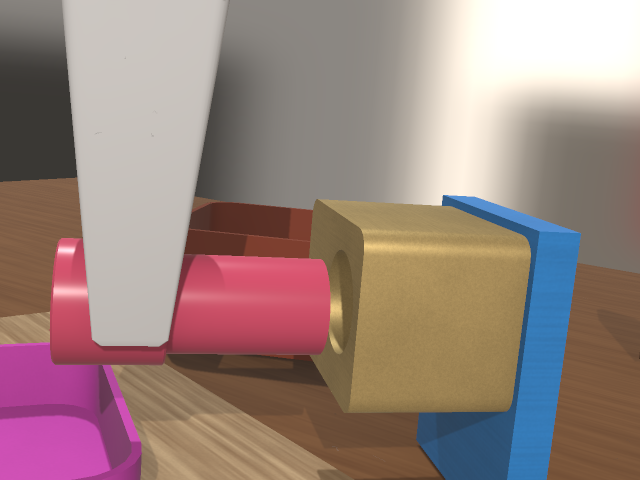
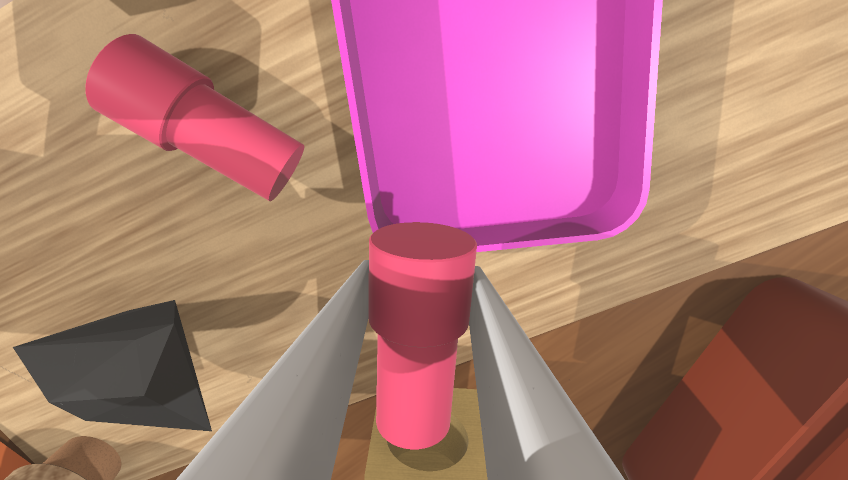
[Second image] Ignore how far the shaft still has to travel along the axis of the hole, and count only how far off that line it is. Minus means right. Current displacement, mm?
5.2 mm
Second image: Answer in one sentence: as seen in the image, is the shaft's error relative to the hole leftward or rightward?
Its error is leftward.
